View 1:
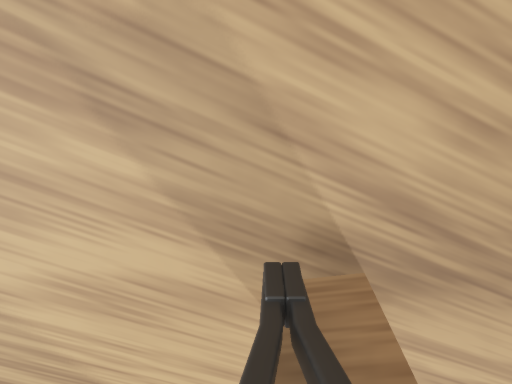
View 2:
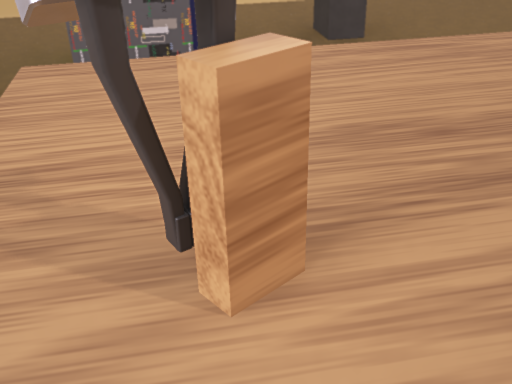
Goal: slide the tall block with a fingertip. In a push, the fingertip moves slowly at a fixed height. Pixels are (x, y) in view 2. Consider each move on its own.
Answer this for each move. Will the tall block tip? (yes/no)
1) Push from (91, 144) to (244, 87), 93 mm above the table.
yes
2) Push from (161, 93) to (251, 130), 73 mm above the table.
yes
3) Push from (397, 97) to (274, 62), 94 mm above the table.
yes
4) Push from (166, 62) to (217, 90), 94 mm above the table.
yes
